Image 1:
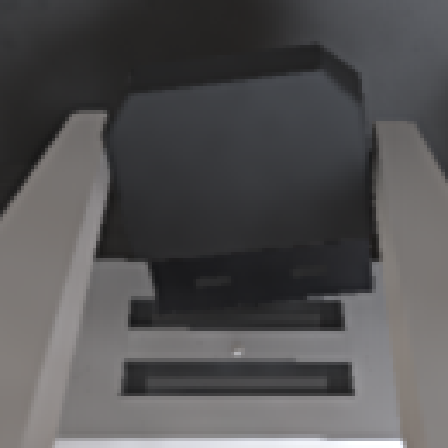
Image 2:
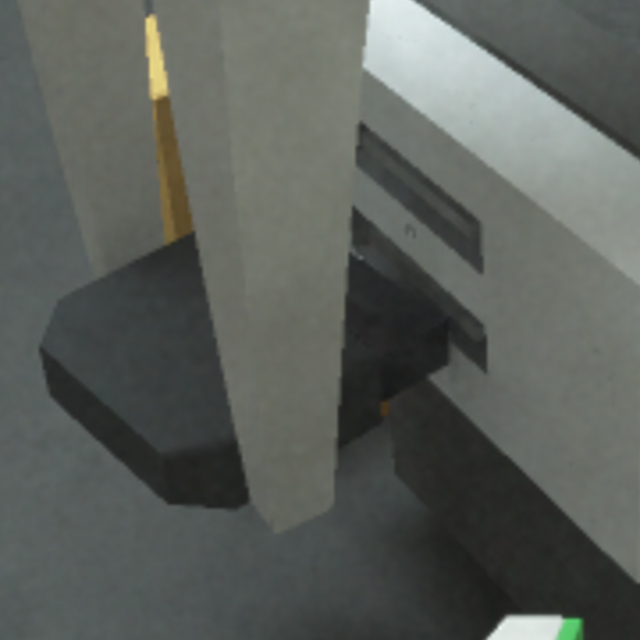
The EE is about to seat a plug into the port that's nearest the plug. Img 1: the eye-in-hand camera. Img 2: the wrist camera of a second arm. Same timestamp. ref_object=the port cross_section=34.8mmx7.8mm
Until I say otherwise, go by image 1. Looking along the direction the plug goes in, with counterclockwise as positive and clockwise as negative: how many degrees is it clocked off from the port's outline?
-2°
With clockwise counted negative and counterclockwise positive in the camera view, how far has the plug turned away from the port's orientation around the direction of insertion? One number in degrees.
-2°
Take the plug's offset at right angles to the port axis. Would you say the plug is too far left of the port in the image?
No
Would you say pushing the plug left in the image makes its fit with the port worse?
No
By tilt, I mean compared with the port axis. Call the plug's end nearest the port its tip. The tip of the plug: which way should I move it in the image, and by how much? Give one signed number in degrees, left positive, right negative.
10°
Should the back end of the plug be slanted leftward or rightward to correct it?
It should be slanted rightward.
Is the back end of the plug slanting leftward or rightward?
It slants leftward.
